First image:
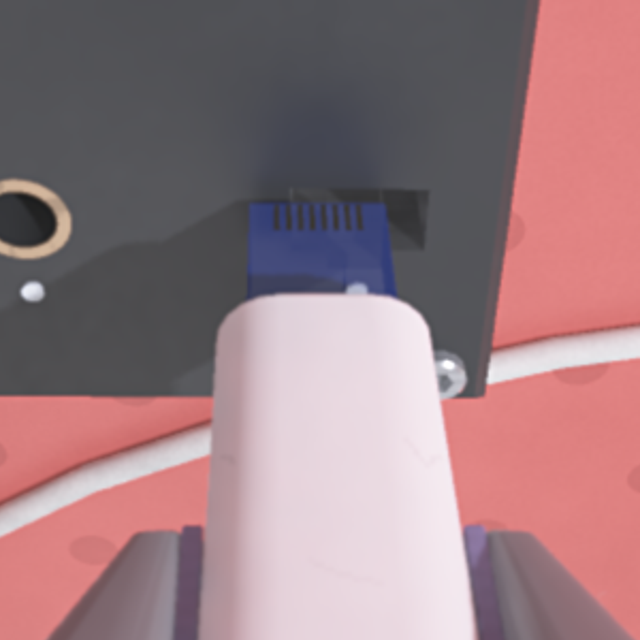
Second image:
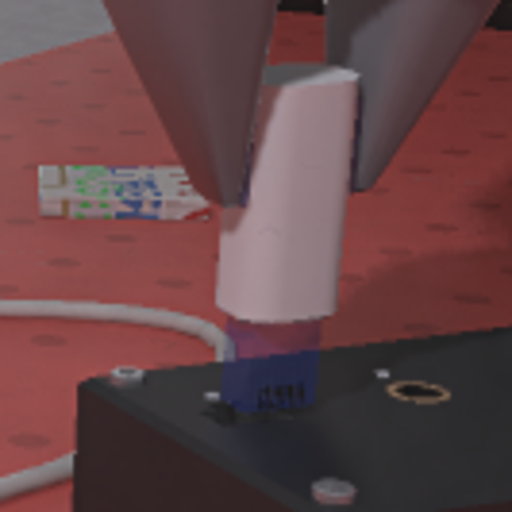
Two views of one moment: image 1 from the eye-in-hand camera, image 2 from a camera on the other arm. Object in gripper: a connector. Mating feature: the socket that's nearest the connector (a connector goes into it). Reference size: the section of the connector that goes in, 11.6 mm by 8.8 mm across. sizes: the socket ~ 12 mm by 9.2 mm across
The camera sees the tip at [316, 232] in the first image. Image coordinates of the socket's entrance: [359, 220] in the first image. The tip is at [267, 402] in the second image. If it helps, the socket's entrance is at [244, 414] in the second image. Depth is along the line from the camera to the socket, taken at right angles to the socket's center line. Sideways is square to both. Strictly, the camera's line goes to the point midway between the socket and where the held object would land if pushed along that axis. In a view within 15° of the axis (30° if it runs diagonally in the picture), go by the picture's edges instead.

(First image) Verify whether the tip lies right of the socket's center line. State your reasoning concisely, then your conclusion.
Tip at [316, 232], socket at [359, 220]
Gap along the axis ≈ 1.4 mm
Pushed straight in, it lands at [316, 221]
Its miss has a component of 42.8 px left
Scale that way ≈ 11.28 px/mm
Offset = 42.8 / 11.28 = 3.8 mm
Answer: no
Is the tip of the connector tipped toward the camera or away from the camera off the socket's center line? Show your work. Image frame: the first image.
If it were straight, the connector would be seen about 40° from end-on
It's seen about 38° from end-on
Its rear end leans 40 - 38 = 2° toward the camera, so its tip points away from the camera
Answer: away
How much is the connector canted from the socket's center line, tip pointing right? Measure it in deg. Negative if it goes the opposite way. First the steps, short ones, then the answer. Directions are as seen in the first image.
Tip at [316, 232]
30 mm back along its center line: [330, 518]
If it were straight, that would be at [323, 527]
The difference has a component of 7.5 px right
At about 15.23 px/mm, that's 7.5 / 15.23 = 0.5 mm
Its rear end leans asin(0.5 / 30) = 1° that way, so its tip points left
Answer: -1
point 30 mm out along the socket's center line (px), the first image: [379, 508]
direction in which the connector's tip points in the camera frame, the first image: [0.00, -0.55, 0.84]
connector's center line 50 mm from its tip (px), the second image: [295, 81]
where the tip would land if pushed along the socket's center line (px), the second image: [266, 411]
